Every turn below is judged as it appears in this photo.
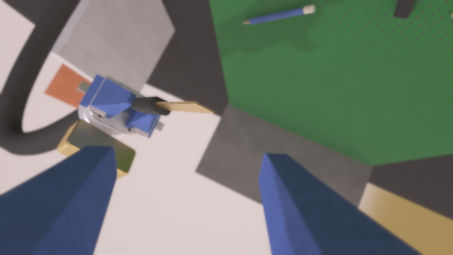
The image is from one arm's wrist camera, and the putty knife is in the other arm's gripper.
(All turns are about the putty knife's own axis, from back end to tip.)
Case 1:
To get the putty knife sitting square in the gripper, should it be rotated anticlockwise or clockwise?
clockwise
